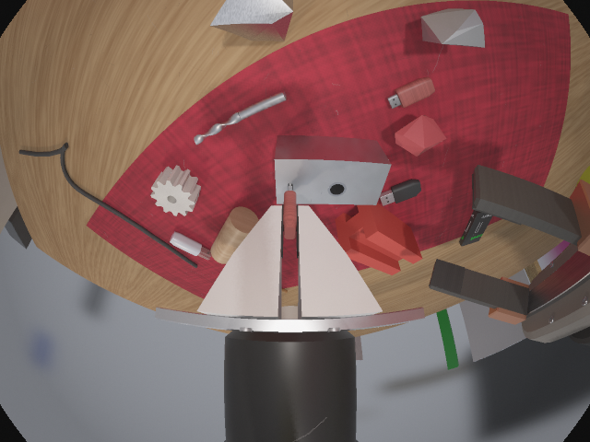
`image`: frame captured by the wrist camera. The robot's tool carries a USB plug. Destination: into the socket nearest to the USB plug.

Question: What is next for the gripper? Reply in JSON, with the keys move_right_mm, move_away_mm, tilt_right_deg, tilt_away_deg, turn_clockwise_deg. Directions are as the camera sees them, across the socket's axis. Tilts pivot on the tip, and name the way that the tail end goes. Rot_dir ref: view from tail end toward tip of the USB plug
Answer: {"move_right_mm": 0.0, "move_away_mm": 0.0, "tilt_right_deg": 0, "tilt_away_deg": 0, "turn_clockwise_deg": 0}
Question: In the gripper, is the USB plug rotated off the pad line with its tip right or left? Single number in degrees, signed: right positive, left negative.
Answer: 0
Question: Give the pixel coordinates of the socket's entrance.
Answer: (290, 188)
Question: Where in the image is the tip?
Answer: (290, 190)
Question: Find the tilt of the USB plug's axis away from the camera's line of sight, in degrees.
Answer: 41
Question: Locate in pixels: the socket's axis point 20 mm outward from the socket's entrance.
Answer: (290, 212)
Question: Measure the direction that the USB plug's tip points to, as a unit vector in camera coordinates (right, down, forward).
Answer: [-0.01, -0.76, 0.65]
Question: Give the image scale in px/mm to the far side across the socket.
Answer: 1.2
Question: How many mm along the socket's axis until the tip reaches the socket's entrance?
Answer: 1.8 mm
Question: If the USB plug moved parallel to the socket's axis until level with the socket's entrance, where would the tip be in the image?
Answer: (290, 188)
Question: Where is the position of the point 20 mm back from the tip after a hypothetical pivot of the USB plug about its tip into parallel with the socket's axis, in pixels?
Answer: (290, 214)
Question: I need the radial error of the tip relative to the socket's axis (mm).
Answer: 0.0
